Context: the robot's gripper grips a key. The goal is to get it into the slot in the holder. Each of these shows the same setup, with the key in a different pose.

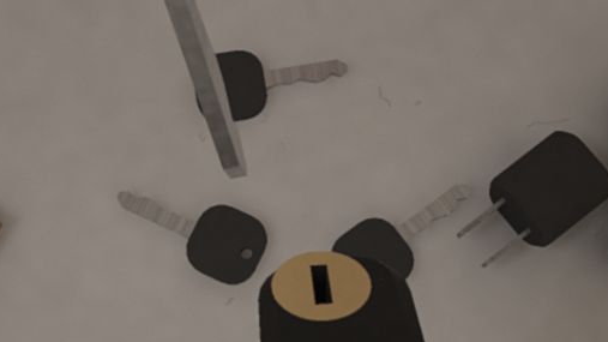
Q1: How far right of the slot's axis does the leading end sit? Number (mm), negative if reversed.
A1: -9.3
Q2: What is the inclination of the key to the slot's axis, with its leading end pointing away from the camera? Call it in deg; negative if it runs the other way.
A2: +1.0

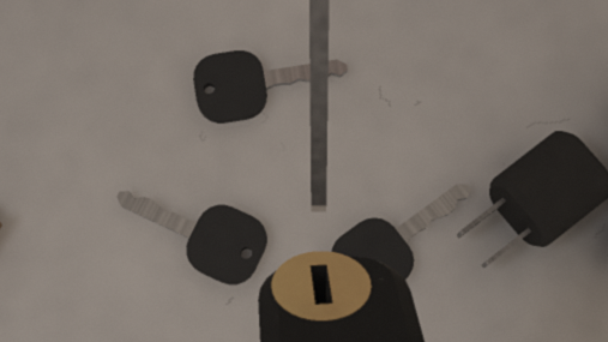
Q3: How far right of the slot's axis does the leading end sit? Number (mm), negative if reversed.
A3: -0.4
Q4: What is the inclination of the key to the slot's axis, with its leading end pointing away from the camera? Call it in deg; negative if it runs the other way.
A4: +2.3

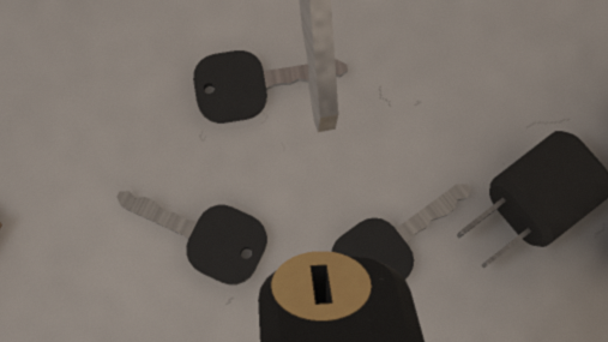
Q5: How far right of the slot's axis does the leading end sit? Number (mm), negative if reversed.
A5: +0.1
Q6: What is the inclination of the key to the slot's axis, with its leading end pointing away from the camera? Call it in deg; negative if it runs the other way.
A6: 0.0
